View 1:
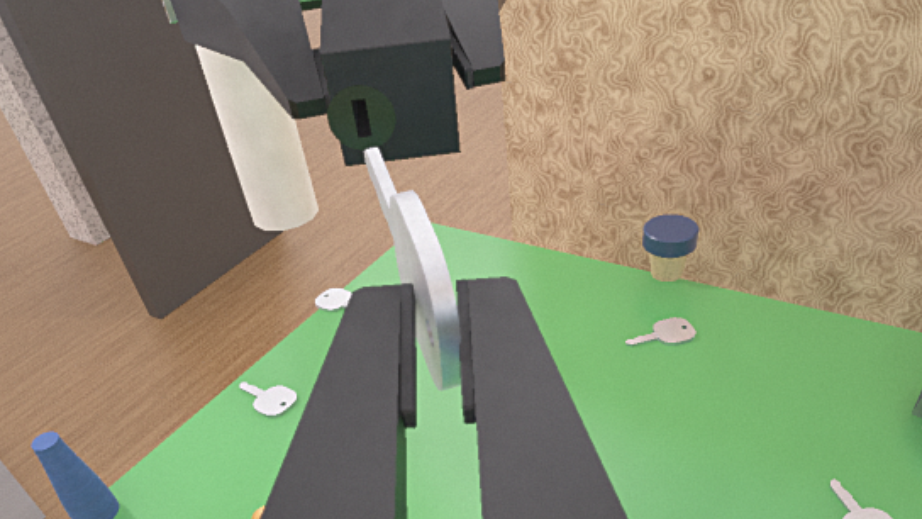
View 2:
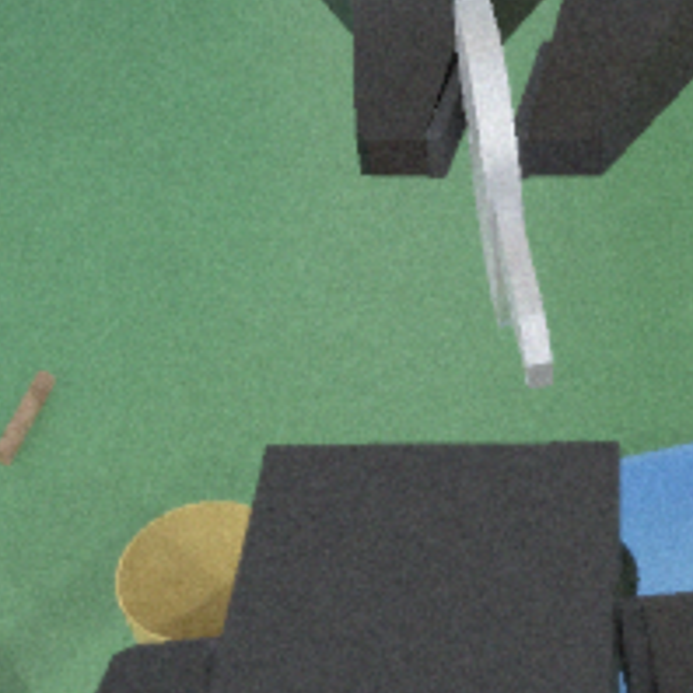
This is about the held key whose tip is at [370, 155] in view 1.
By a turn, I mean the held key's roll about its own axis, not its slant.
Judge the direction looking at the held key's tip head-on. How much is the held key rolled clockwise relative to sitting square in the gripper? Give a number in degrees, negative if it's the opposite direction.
-2

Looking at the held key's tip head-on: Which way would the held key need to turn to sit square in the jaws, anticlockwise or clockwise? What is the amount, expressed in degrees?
clockwise, 2 deg

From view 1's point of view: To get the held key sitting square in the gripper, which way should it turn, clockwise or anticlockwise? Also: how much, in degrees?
anticlockwise, 2 deg
